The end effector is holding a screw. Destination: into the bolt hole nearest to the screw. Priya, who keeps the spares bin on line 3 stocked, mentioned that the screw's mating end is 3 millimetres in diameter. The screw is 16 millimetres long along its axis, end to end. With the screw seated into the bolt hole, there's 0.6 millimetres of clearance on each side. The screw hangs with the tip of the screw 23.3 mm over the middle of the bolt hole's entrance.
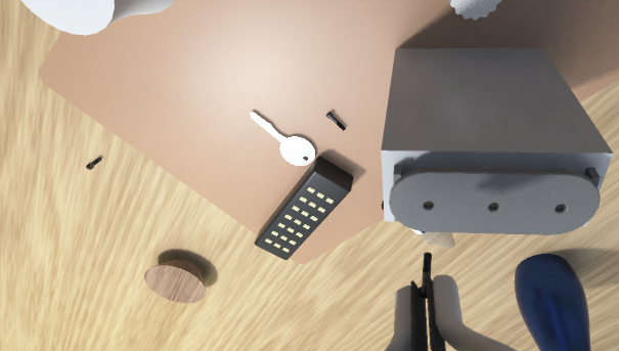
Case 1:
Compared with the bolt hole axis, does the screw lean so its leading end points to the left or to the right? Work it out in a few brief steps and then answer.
Leading end at (427, 253)
10 mm back along its center line: (426, 279)
If it were straight, that would be at (428, 276)
The difference has a component of 1.9 px to the left
At about 2.9 px/mm, that's 1.9 / 2.9 = 0.7 mm
Its rear end leans asin(0.7 / 10) = 4° that way, so its leading end points to the right
Answer: right
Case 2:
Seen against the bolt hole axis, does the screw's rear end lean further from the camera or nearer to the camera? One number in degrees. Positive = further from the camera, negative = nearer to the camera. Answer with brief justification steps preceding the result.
If it were straight, the screw would be seen about 49° from end-on
It's seen about 60° from end-on
Its rear end leans 60 - 49 = 11° further from the camera, so its leading end points nearer to the camera
Answer: 11
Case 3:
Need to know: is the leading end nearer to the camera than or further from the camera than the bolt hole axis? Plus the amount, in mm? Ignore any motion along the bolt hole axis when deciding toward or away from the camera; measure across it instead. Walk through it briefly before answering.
Leading end at (427, 253), bolt hole at (428, 205)
Gap along the axis ≈ 23.3 mm
Pushed straight in, it lands at (427, 210)
Its miss has a component of 4.5 px further from the camera
Scale that way ≈ 1.82 px/mm
Offset = 4.5 / 1.82 = 2.5 mm
Answer: 2.5 mm further
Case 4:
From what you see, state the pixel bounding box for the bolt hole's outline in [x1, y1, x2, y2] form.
[423, 202, 434, 209]
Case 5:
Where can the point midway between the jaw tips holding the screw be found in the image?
(425, 286)
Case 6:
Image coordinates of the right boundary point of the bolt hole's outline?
(434, 205)
